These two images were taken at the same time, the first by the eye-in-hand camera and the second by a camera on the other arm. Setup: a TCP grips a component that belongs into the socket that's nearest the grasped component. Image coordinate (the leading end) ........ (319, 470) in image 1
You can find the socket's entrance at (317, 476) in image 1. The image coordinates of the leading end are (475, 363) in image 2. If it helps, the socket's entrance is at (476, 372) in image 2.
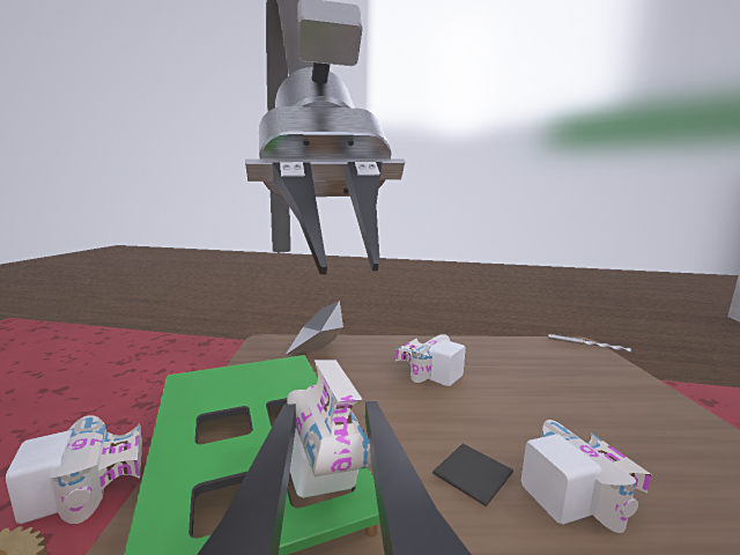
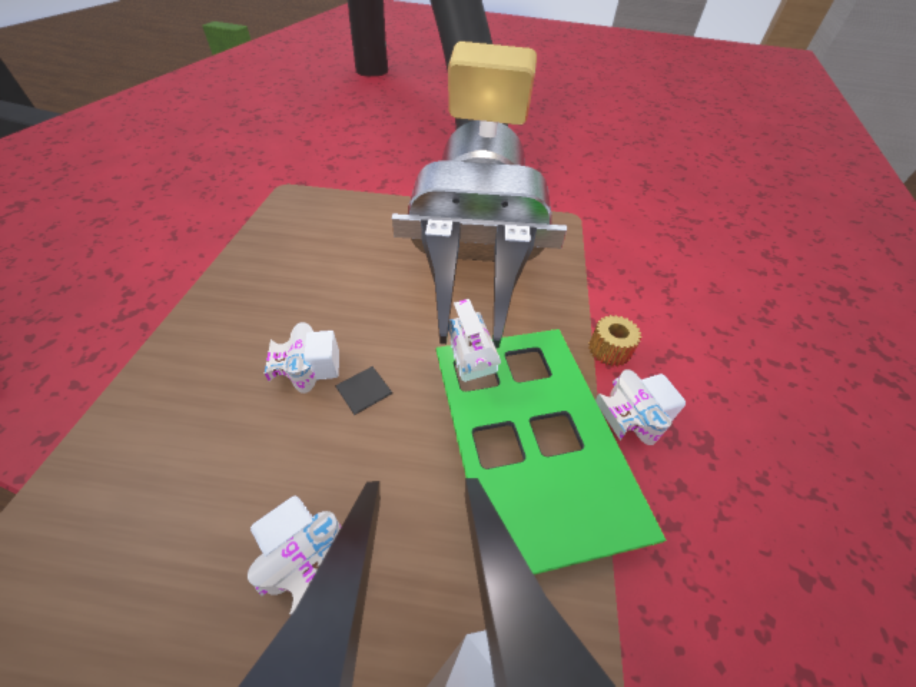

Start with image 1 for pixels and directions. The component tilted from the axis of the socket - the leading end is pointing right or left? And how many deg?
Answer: 10° left

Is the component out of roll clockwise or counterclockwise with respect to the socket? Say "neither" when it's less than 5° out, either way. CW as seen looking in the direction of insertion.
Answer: neither

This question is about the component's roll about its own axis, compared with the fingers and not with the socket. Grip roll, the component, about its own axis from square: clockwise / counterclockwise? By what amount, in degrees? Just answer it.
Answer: 19° counterclockwise

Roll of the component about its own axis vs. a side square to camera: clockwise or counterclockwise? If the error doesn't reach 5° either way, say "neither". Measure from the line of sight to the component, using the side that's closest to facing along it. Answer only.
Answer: counterclockwise

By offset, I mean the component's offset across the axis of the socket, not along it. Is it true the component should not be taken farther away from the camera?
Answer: No

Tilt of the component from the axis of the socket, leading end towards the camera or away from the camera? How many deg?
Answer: 2° away

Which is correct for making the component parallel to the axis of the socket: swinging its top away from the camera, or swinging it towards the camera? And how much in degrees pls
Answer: 2° away

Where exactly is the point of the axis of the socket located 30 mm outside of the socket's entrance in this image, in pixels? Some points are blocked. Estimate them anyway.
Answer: (316, 409)

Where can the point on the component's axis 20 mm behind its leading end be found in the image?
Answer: (327, 426)

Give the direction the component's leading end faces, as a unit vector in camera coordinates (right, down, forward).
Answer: [-0.19, 0.95, 0.24]

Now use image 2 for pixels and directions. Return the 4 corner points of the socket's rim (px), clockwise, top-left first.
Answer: (453, 360), (489, 354), (500, 384), (461, 391)

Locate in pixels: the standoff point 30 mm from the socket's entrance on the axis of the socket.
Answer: (479, 340)

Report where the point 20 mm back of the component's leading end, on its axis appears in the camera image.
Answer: (472, 341)

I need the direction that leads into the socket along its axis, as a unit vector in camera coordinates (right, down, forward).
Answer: [-0.03, 0.65, 0.76]

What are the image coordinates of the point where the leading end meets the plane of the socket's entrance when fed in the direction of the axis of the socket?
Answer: (475, 368)

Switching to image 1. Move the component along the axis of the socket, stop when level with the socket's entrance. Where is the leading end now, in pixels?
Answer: (319, 481)
